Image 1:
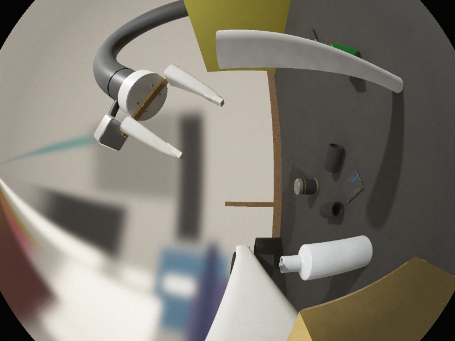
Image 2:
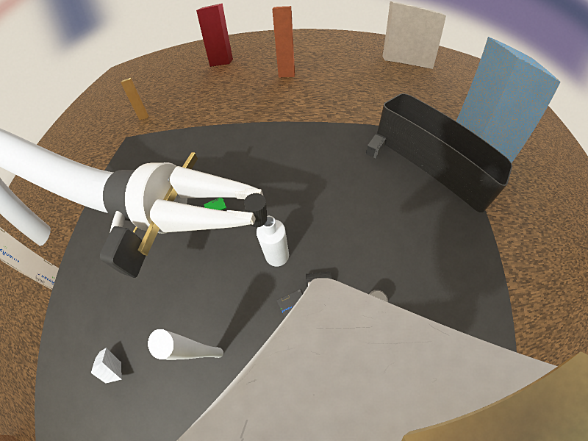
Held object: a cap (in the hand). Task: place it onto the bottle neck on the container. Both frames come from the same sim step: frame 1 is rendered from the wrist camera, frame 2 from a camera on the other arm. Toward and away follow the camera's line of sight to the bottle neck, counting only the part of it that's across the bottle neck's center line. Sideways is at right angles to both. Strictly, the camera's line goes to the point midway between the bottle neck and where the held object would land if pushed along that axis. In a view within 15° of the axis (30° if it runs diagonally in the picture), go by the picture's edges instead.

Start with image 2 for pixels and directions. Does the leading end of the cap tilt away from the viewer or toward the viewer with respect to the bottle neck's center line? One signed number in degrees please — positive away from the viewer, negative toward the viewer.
4
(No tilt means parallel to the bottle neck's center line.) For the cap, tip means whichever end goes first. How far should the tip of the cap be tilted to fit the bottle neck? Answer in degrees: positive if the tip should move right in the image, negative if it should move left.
+5°
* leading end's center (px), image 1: [272, 267]
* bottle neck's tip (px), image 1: [281, 264]
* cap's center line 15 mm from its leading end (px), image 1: [252, 266]
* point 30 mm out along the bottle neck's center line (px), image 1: [244, 265]
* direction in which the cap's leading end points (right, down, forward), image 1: [0.98, 0.03, -0.21]
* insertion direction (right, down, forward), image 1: [1.00, 0.01, -0.10]
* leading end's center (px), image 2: [257, 218]
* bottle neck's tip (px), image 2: [268, 221]
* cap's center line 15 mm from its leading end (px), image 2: [256, 210]
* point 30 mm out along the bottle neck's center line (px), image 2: [263, 204]
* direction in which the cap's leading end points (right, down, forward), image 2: [-0.06, 0.49, 0.87]
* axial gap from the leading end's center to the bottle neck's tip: 9.7 mm
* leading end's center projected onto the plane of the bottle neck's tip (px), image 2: [258, 223]
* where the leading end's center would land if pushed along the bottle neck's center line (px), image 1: [284, 266]
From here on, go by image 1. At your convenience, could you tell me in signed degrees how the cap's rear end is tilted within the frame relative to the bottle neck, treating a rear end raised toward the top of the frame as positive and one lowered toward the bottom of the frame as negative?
+5°
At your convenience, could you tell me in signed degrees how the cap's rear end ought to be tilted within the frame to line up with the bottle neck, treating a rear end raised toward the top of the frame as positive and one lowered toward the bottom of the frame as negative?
-5°
